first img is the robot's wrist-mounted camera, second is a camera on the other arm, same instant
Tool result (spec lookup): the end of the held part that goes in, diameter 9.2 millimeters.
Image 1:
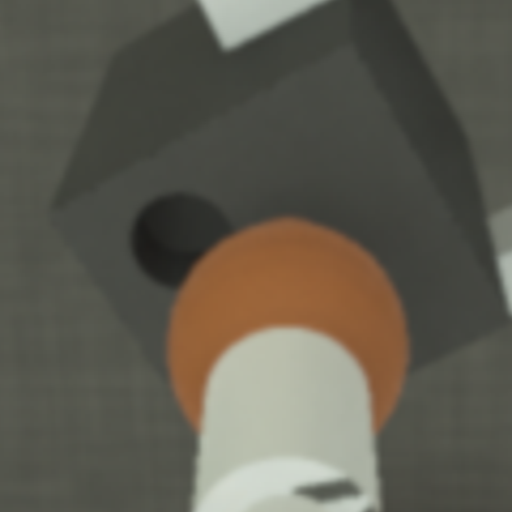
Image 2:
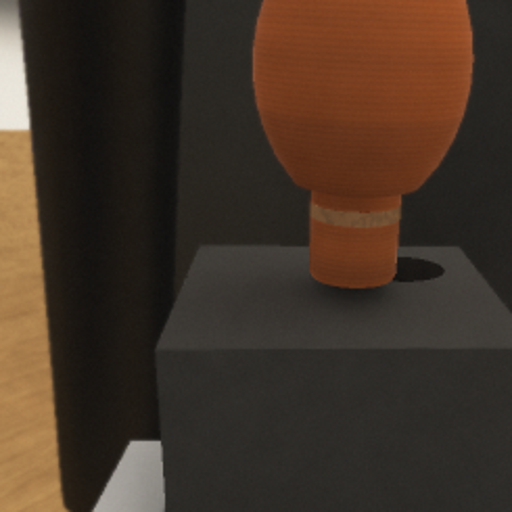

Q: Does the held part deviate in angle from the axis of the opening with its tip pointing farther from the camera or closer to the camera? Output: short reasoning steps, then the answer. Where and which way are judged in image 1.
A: If it were straight, the held part would be seen about 23° from end-on
It's seen about 21° from end-on
Its rear end leans 23 - 21 = 2° closer to the camera, so its tip points farther from the camera
So: Farther

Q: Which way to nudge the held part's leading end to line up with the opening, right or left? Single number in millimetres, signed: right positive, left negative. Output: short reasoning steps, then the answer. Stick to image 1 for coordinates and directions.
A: Tip at [288, 260], opening at [182, 242]
Gap along the axis ≈ 1.9 mm
Pushed straight in, it lands at [288, 252]
Its miss has a component of 106.7 px right
Scale that way ≈ 10.03 px/mm
Offset = 106.7 / 10.03 = 10.6 mm
So: -10.6

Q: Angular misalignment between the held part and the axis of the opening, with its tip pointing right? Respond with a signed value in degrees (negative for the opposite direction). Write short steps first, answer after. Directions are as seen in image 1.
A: Tip at [288, 260]
30 mm back along its center line: [287, 392]
If it were straight, that would be at [281, 402]
The difference has a component of 4.8 px right
At about 12.14 px/mm, that's 4.8 / 12.14 = 0.4 mm
Its rear end leans asin(0.4 / 30) = 1° that way, so its tip points left
So: -1
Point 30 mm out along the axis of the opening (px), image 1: [154, 379]
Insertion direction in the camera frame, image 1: [0.01, -0.48, 0.88]
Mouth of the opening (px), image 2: [399, 268]
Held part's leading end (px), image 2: [352, 274]
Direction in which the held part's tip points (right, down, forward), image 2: [-0.04, 0.93, 0.37]
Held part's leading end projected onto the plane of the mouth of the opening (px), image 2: [351, 291]
